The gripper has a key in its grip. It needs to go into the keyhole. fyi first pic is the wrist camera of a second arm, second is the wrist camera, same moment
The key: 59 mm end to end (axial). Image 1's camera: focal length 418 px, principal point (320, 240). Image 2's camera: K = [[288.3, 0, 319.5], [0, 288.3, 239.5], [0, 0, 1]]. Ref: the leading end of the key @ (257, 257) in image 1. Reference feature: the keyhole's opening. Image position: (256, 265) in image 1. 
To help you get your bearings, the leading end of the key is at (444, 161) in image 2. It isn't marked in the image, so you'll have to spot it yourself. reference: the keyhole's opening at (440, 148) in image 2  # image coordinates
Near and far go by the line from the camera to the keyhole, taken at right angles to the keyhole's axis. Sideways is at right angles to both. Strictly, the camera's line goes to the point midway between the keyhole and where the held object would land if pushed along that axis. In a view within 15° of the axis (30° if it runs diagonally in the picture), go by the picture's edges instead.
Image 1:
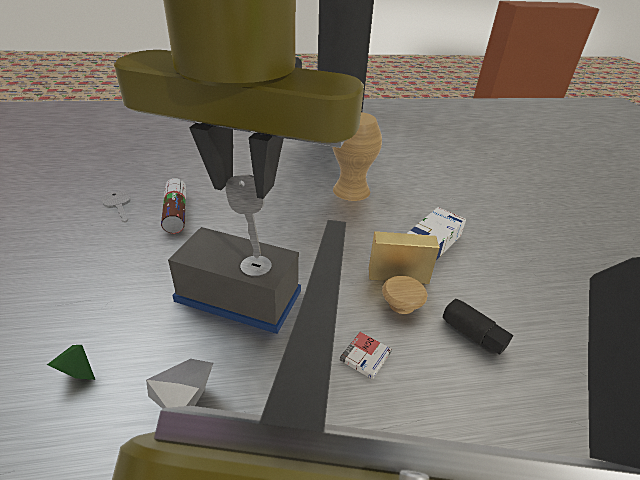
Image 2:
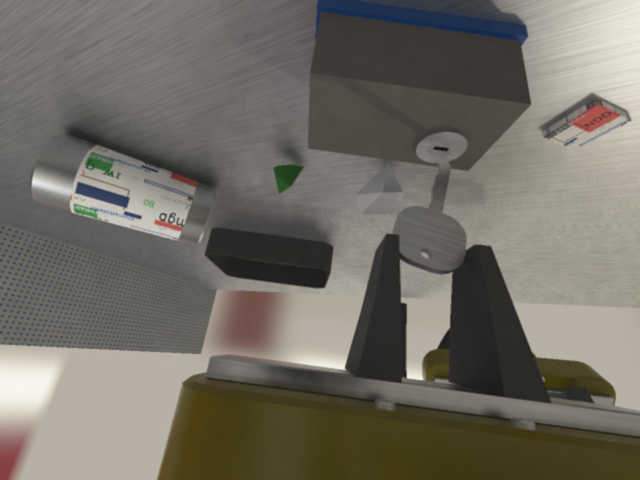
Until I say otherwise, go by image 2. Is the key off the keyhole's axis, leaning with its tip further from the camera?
yes
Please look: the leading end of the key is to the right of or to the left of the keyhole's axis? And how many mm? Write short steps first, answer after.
Tip at (444, 161), keyhole at (440, 148)
Gap along the axis ≈ 7.3 mm
Pushed straight in, it lands at (444, 148)
Its miss has a component of 3.1 px to the right
Scale that way ≈ 2.36 px/mm
Offset = 3.1 / 2.36 = 1.3 mm
=> right, 1.3 mm
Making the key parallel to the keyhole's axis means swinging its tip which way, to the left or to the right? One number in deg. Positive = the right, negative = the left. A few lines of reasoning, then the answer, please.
Tip at (444, 161)
50 mm back along its center line: (426, 246)
If it were straight, that would be at (447, 267)
The difference has a component of 19.7 px to the left
At about 2.85 px/mm, that's 19.7 / 2.85 = 6.9 mm
Its rear end leans asin(6.9 / 50) = 8° that way, so its tip points to the right
=> -8
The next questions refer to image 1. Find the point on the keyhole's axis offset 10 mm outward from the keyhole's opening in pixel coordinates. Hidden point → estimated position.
(255, 254)
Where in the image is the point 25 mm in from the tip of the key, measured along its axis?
(250, 224)
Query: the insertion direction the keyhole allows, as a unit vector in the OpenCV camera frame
[-0.05, 0.79, 0.61]
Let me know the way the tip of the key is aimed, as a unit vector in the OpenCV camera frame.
[0.13, 0.93, 0.34]
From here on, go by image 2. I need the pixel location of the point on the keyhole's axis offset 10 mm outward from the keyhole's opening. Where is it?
(441, 166)
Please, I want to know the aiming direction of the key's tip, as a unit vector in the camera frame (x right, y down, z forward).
[0.36, -0.76, 0.54]
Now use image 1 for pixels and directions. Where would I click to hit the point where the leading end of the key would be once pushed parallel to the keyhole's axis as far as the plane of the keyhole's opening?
(257, 265)
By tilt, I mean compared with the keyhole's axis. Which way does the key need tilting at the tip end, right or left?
Left
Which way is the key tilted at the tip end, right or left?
Right
